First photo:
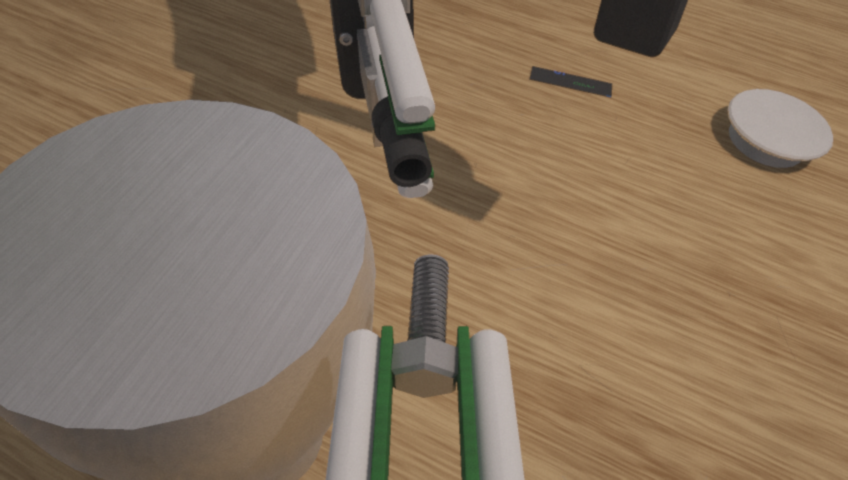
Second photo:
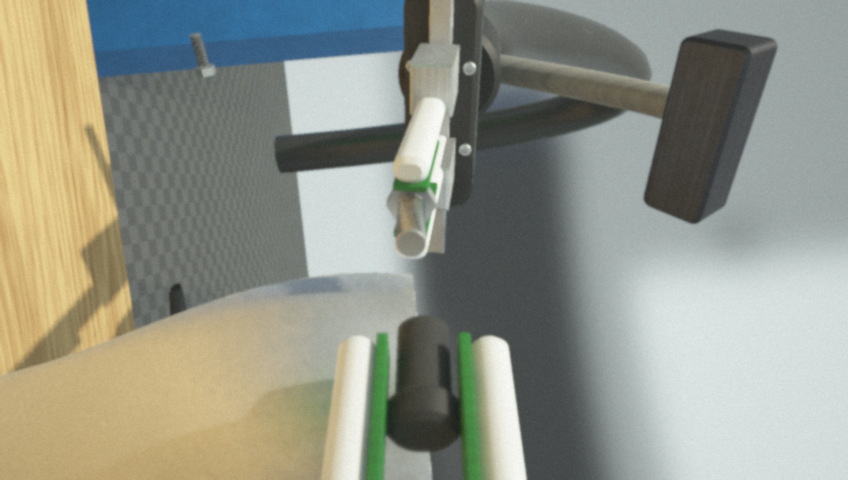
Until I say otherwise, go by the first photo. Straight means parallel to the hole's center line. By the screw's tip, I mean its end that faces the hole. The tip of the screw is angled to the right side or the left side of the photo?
It is angled to the right side.
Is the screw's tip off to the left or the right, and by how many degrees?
The right, 14°
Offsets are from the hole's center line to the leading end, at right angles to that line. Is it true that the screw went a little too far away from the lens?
Yes
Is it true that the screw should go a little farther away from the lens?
No
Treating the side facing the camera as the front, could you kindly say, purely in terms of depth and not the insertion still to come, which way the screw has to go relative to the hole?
Toward the front
